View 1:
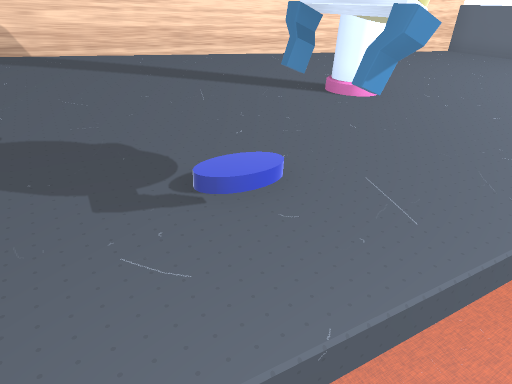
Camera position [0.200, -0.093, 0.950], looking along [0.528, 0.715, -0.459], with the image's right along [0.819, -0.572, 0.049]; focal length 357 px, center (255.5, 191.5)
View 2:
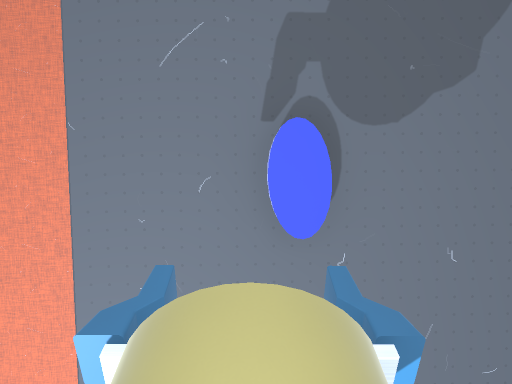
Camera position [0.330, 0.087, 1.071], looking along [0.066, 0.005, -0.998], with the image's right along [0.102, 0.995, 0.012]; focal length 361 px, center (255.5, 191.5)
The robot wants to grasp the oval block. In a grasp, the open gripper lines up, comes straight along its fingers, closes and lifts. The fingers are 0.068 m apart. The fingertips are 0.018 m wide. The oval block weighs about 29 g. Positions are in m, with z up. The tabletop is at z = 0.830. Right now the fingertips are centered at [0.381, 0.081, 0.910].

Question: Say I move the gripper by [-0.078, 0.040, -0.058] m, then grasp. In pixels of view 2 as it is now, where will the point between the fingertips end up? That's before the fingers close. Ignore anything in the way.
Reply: [303, 117]

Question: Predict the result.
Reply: The fingers miss it, and close on air.

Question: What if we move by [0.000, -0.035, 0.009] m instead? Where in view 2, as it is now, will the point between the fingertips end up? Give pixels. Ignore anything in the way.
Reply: [169, 296]

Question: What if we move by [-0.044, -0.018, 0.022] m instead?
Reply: [191, 193]

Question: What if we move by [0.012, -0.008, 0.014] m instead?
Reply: [235, 323]

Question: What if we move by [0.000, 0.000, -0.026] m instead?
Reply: [250, 266]
